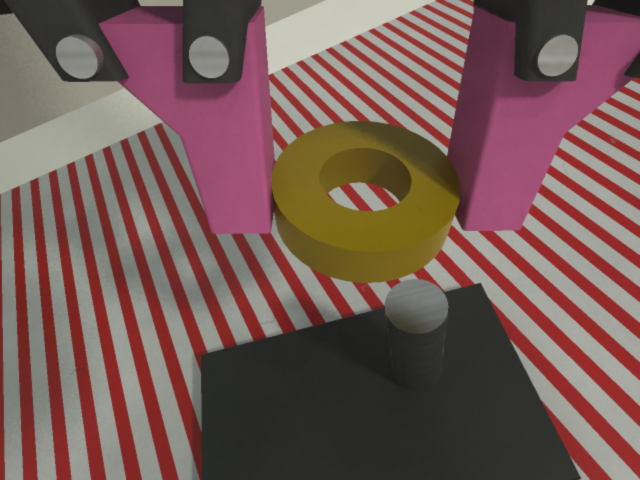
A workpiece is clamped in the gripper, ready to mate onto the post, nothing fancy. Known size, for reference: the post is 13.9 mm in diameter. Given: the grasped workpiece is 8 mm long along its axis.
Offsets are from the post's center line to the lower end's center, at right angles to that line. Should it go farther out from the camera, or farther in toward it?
Farther in toward the camera, 2.4 mm.
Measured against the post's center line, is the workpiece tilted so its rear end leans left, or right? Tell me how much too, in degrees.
Right, 10°
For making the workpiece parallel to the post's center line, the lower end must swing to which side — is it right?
Yes
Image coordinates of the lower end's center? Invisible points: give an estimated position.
(361,211)
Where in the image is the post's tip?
(416,305)
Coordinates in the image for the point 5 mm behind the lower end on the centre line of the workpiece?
(363,191)
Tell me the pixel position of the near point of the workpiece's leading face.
(364,283)
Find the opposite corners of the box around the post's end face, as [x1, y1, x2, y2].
[384, 279, 448, 333]
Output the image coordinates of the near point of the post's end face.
(419,333)
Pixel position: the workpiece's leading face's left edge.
(275,209)
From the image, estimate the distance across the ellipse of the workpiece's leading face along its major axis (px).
174 px
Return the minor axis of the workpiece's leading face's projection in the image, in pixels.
127 px
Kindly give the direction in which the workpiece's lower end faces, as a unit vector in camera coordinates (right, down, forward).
[-0.01, 0.63, 0.78]
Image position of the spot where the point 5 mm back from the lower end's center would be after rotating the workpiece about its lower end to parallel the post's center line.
(358,192)
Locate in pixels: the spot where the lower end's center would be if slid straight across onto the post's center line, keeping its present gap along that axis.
(414,217)
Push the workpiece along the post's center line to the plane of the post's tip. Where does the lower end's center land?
(374,298)
